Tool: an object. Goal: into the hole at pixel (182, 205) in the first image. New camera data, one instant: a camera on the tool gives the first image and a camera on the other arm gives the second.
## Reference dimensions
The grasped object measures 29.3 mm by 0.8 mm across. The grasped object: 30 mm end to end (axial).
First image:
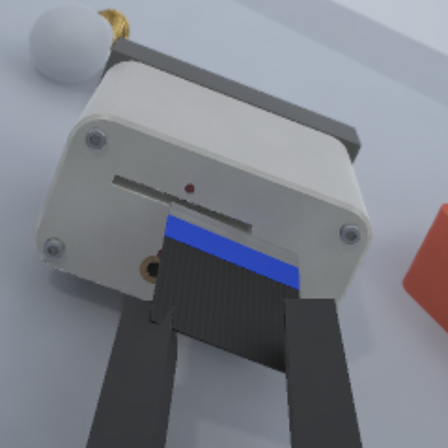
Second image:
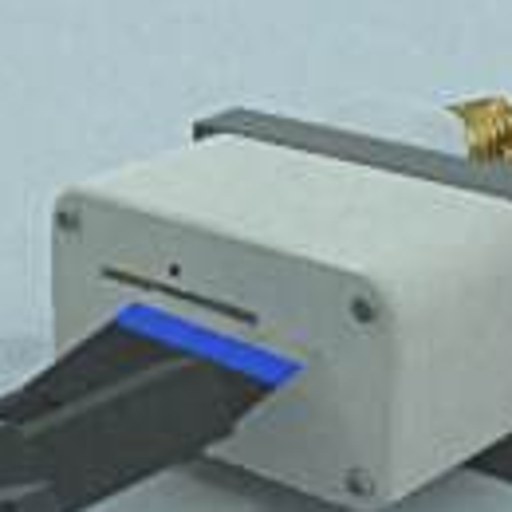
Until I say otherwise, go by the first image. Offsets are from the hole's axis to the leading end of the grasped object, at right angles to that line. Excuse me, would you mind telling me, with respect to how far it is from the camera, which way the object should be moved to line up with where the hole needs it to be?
Nearer the camera

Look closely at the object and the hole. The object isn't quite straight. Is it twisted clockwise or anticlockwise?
clockwise

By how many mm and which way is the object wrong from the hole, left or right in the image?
11.3 mm right

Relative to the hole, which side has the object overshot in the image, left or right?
Right

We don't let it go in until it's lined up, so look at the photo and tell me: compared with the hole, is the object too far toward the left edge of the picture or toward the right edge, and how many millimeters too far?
Toward the right edge, 11.3 mm

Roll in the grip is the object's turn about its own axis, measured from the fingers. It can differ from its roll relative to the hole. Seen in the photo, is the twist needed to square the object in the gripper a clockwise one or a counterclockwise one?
It's a counterclockwise twist.

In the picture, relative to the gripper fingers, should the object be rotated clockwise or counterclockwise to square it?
It should be rotated counterclockwise.

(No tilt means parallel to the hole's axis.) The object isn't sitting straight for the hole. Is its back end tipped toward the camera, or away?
Away
